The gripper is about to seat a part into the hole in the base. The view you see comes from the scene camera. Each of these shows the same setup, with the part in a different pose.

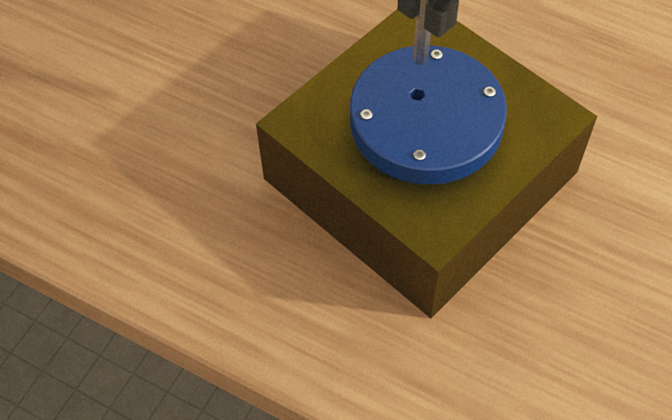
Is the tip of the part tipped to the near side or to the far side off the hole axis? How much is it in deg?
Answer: 0 deg
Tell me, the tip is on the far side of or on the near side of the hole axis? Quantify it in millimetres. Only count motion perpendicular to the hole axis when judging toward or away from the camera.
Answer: 0.0 mm
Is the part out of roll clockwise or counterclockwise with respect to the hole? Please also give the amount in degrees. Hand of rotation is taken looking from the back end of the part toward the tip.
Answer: 0 deg
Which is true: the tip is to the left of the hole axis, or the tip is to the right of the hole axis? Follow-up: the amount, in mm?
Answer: 0.0 mm
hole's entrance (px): (417, 94)

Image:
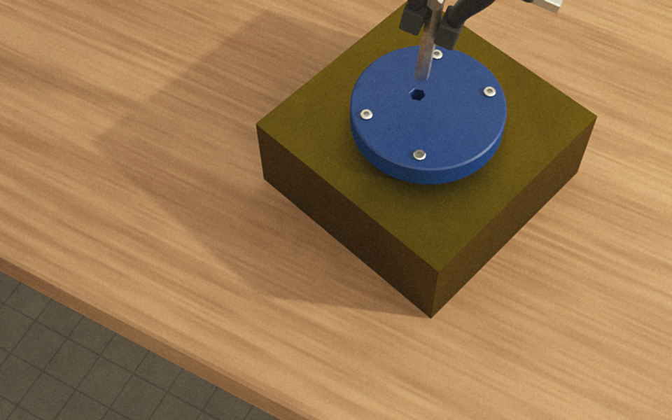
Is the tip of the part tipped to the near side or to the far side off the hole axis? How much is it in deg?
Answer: 5 deg to the near side
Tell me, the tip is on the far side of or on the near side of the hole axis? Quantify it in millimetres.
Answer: 3.2 mm to the near side
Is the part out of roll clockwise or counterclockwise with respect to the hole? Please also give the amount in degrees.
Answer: 20 deg counterclockwise
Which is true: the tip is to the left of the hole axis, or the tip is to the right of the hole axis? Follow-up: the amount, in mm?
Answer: 1.2 mm right
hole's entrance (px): (417, 94)

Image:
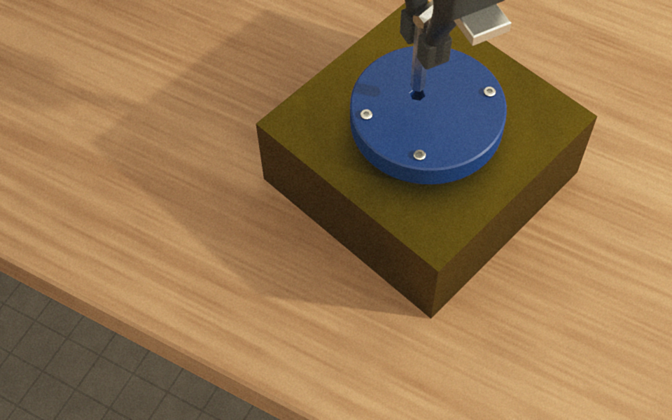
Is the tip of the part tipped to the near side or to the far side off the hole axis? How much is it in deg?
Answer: 0 deg
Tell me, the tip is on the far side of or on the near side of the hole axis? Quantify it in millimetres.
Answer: 4.2 mm to the near side
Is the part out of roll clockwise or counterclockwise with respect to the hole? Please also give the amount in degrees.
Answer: 0 deg
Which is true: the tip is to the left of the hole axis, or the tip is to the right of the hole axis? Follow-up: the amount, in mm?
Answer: 0.3 mm left
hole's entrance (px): (417, 94)

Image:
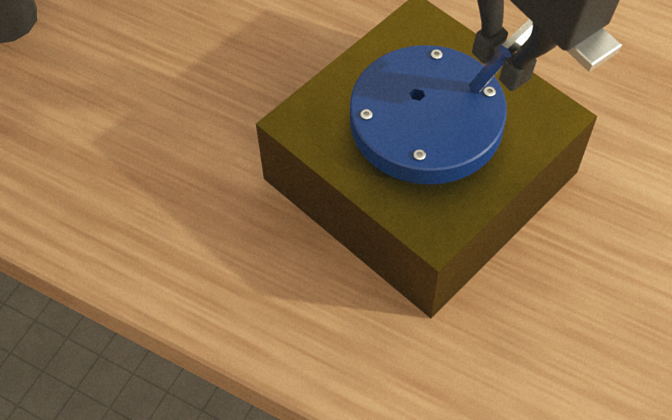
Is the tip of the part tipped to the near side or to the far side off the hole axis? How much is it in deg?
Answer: 14 deg to the far side
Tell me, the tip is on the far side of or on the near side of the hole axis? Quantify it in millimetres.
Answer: 8.2 mm to the far side
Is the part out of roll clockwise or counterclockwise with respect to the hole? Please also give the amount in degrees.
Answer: 1 deg counterclockwise
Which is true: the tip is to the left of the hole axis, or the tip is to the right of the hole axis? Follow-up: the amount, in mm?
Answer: 29.6 mm right
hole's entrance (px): (417, 94)

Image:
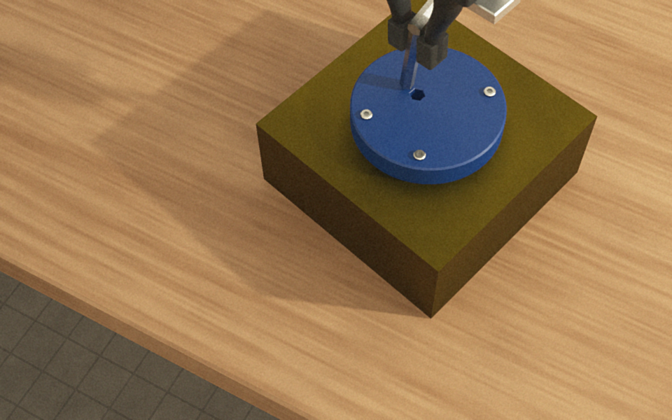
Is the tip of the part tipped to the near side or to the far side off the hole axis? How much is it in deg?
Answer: 5 deg to the far side
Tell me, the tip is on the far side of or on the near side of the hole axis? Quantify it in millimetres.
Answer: 4.5 mm to the far side
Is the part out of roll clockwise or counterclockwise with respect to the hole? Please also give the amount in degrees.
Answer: 9 deg counterclockwise
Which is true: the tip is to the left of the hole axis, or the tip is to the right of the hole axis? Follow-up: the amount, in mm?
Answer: 6.1 mm left
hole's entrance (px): (417, 94)
